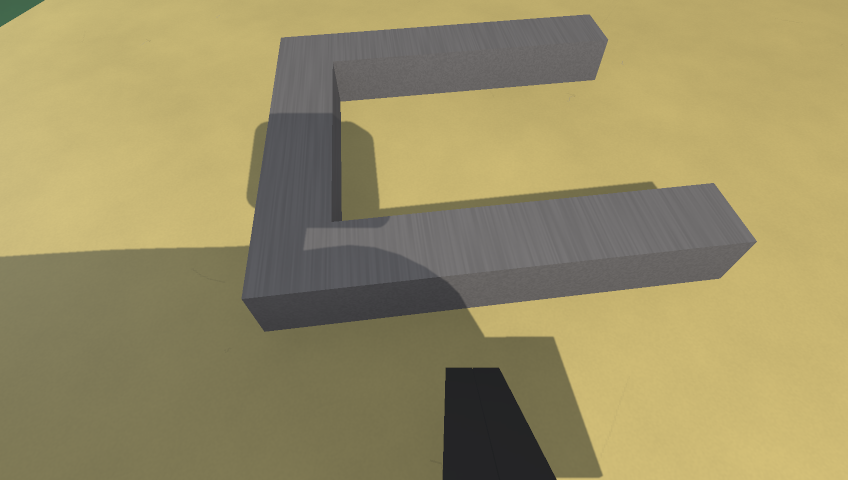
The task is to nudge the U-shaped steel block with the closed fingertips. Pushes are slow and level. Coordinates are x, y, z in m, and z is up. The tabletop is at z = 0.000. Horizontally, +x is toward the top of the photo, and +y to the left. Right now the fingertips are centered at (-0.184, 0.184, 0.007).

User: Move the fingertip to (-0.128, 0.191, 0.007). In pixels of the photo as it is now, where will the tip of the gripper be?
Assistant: (439, 216)

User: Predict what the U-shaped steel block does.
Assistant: It slides along with almost no turn.

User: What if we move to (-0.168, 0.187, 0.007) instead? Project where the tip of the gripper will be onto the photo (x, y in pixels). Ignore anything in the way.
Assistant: (458, 328)
